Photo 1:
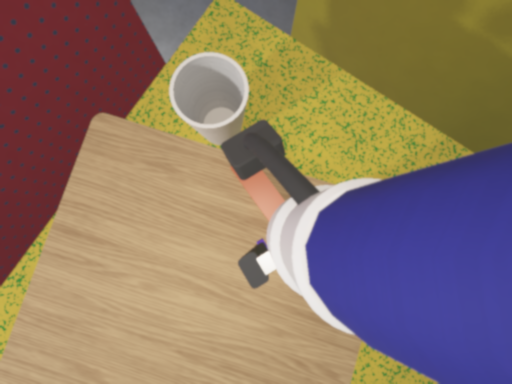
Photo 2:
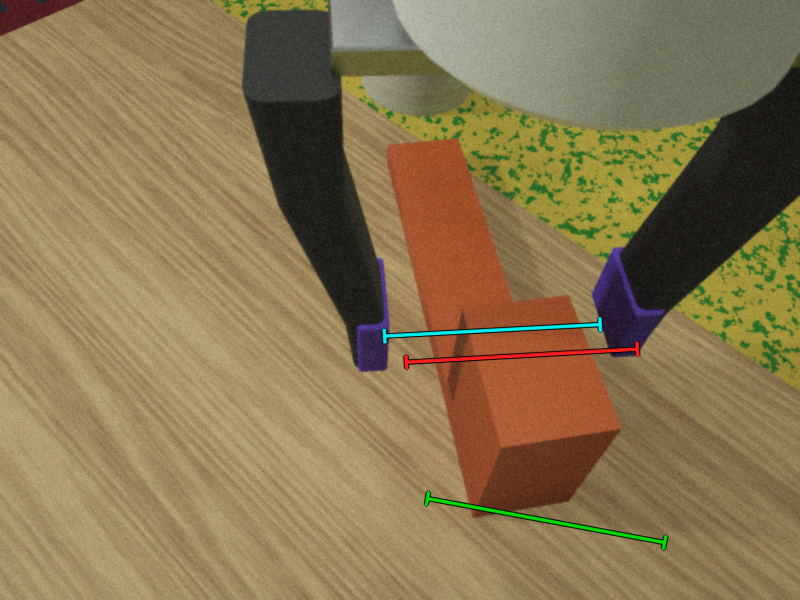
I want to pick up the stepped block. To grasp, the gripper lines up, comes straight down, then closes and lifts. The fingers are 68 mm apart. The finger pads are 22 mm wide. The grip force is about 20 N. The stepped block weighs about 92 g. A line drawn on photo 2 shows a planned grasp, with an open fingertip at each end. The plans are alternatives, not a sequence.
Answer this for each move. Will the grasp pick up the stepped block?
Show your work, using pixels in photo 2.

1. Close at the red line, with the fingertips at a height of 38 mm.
Open fingertips: (406, 362) and (637, 349)
Way in: clear.
The fingers overlap it by 15 mm from their tips.
Width at the pads: 32 mm
Once gripped, the pads press on it head-on.
Weight: about 92 g
Center of mass: (491, 346), 14 mm horizontally from the middle of where it's gripped
The pads can hold that.
Answer: Yes.

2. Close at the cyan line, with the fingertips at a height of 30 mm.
Open fingertips: (384, 336) and (600, 324)
Way in: clear.
The fingers overlap it by 24 mm from their tips.
Width at the pads: 30 mm
Once gripped, the pads press on it head-on.
Weight: about 92 g
Center of mass: (491, 346), 7 mm horizontally from the middle of where it's gripped
The pads can hold that.
Answer: Yes.
